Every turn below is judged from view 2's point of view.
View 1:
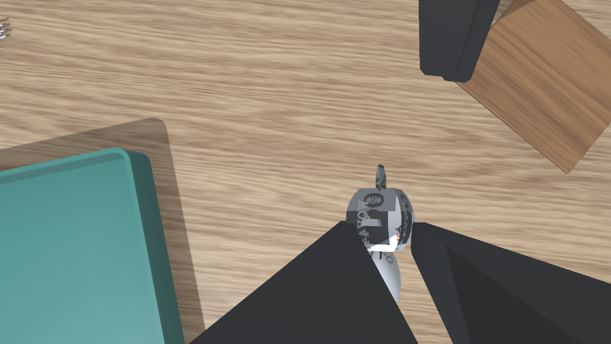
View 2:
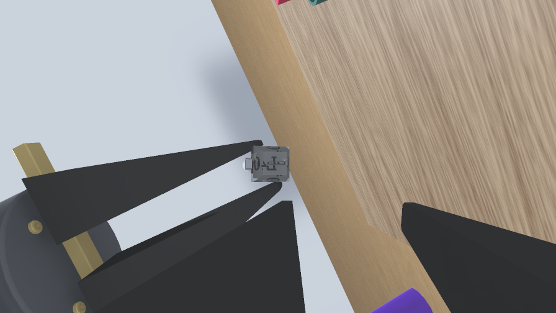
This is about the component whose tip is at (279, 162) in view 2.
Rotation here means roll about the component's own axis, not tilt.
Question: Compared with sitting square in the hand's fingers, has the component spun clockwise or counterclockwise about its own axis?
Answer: Clockwise
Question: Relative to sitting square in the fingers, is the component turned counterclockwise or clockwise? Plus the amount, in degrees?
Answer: Clockwise, 27 degrees
